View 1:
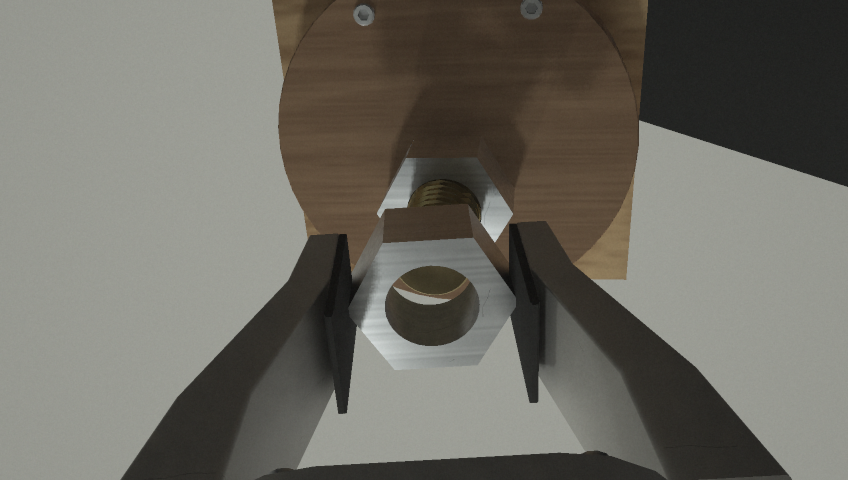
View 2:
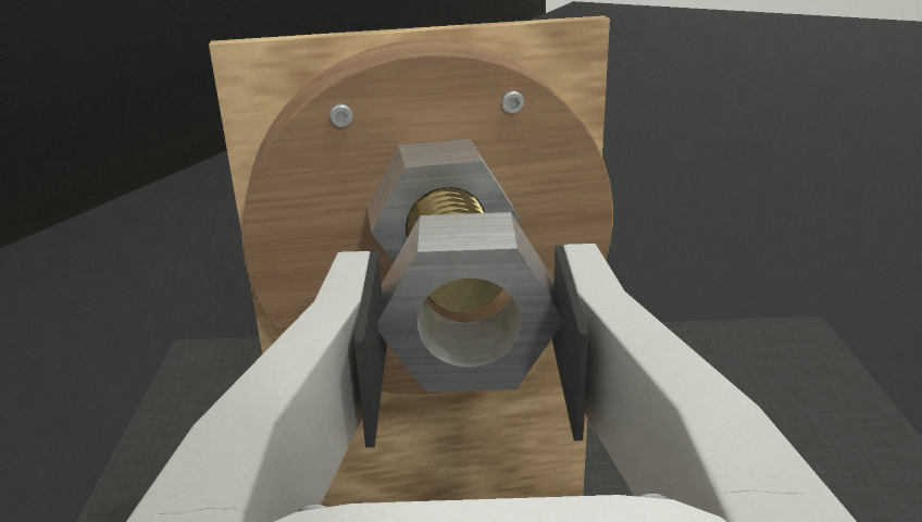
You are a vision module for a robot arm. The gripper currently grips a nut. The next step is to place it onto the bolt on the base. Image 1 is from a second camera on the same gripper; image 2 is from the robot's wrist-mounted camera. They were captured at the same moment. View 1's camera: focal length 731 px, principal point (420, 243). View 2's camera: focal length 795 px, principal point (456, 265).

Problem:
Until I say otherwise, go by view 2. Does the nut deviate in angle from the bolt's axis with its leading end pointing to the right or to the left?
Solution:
right

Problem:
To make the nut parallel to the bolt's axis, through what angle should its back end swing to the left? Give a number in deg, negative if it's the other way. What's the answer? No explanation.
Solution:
-8

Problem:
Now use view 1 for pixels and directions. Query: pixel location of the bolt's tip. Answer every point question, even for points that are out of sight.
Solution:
(431, 261)

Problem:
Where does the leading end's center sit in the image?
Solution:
(430, 268)

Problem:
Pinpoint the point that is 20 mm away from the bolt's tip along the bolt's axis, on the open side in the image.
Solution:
(420, 307)

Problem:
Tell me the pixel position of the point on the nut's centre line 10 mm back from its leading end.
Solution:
(431, 290)

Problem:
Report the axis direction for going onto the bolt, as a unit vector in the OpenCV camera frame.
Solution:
[0.14, -0.47, 0.87]

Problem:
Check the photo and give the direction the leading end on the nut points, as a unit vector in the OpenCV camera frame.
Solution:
[-0.01, -0.46, 0.89]

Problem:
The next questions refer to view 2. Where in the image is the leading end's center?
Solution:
(467, 281)

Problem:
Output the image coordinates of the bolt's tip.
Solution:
(465, 275)

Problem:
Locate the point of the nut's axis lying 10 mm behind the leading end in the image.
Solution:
(468, 305)

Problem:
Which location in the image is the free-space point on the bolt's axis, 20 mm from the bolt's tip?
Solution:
(482, 323)

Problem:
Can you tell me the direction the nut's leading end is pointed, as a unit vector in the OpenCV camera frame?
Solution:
[-0.01, -0.46, 0.89]

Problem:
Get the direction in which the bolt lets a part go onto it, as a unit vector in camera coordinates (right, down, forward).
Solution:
[-0.16, -0.45, 0.88]

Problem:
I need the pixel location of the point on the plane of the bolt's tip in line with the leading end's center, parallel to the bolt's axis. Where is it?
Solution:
(465, 275)

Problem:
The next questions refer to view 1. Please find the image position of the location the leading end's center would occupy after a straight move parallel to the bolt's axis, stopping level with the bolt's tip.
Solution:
(431, 262)
